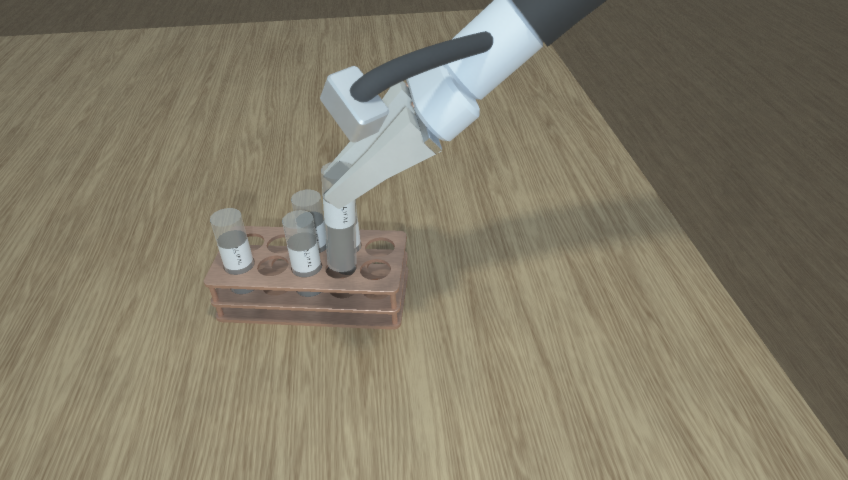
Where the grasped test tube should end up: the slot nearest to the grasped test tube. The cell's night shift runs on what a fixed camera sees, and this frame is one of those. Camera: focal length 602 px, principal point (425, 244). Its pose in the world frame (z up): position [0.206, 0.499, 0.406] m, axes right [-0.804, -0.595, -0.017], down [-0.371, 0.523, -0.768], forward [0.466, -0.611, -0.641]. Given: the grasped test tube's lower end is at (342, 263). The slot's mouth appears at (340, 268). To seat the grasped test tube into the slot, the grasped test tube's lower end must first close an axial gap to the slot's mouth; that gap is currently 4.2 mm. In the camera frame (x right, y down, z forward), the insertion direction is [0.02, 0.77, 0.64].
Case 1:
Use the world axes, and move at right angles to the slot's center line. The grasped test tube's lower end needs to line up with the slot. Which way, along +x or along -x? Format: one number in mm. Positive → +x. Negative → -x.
0
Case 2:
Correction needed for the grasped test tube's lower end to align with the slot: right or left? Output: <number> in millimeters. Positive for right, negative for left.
-2
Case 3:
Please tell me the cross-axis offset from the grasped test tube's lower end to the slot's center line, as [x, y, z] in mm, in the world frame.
[-0.3, 2.5, 0.0]
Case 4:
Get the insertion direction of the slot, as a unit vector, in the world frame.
[0.00, 0.00, -1.00]
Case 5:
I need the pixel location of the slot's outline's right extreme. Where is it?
(356, 265)
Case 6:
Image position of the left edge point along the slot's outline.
(325, 270)
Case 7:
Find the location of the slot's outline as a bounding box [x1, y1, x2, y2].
[325, 258, 356, 278]
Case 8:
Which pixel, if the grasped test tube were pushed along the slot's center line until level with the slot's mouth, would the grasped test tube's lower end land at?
(342, 266)
